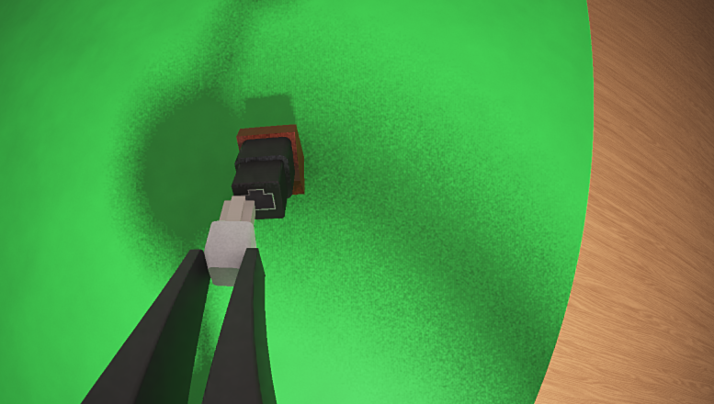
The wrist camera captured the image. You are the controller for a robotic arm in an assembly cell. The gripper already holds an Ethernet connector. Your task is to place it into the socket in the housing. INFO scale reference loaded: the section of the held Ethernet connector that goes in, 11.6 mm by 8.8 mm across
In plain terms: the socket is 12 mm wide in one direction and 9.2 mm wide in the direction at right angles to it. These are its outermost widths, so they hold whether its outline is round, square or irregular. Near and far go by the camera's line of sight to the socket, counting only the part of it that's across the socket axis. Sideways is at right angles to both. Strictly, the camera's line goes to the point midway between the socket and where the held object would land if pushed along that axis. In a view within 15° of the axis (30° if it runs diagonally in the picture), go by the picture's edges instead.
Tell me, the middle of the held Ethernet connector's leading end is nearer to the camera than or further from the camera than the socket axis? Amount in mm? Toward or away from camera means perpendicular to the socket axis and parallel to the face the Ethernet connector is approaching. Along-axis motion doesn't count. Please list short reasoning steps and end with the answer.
Leading end at [240, 206], socket at [258, 202]
Gap along the axis ≈ 2.2 mm
Pushed straight in, it lands at [241, 203]
Its miss has a component of 5.4 px further from the camera
Scale that way ≈ 1.99 px/mm
Offset = 5.4 / 1.99 = 2.7 mm
Answer: 2.7 mm further
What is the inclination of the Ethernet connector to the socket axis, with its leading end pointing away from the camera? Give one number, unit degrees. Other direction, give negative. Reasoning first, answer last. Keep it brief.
Leading end at [240, 206]
30 mm back along its center line: [227, 267]
If it were straight, that would be at [224, 264]
The difference has a component of 2.6 px further from the camera
At about 1.96 px/mm, that's 2.6 / 1.96 = 1.3 mm
Its tail end leans asin(1.3 / 30) = 2° that way, so its leading end points nearer to the camera
Answer: -2
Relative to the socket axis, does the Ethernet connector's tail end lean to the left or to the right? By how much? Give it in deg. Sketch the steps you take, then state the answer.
Leading end at [240, 206]
30 mm back along its center line: [227, 267]
If it were straight, that would be at [224, 264]
The difference has a component of 4.4 px to the right
At about 3.05 px/mm, that's 4.4 / 3.05 = 1.4 mm
Its tail end leans asin(1.4 / 30) = 3° that way, so its leading end points to the left
Answer: 3 degrees right
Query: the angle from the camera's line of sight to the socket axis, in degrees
39
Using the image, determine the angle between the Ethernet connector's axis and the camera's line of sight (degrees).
43
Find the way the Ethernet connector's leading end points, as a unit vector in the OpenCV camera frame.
[-0.05, -0.69, 0.73]
